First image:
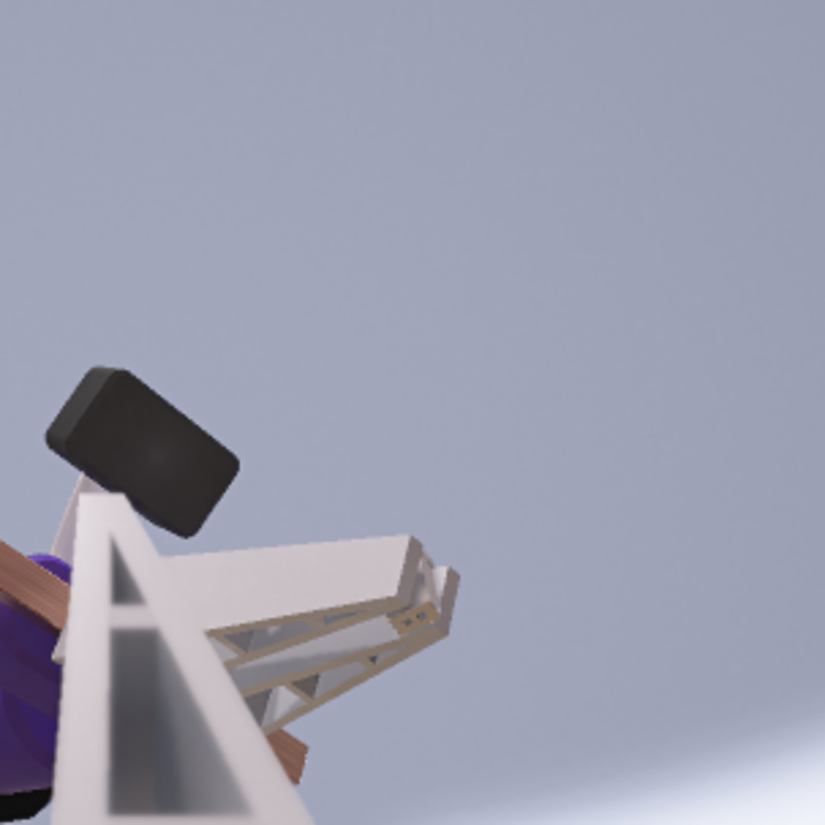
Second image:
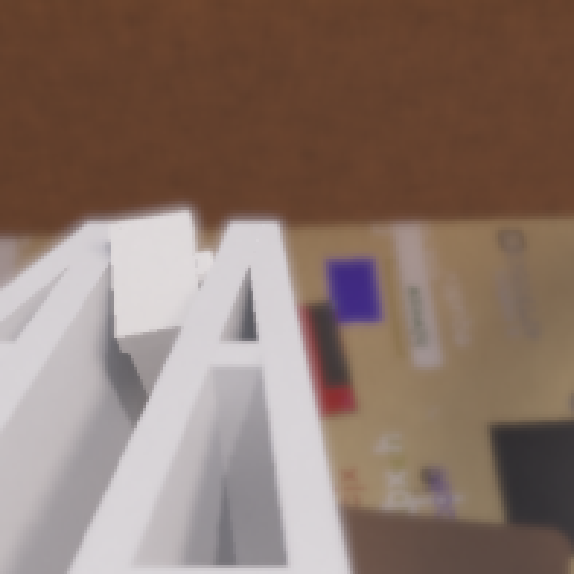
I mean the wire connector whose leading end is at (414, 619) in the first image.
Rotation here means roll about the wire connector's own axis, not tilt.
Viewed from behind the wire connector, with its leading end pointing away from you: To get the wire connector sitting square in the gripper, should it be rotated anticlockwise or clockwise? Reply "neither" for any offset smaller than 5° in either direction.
clockwise
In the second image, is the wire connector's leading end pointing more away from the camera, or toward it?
away
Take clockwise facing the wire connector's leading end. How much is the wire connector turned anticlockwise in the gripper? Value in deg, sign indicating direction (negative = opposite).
-13
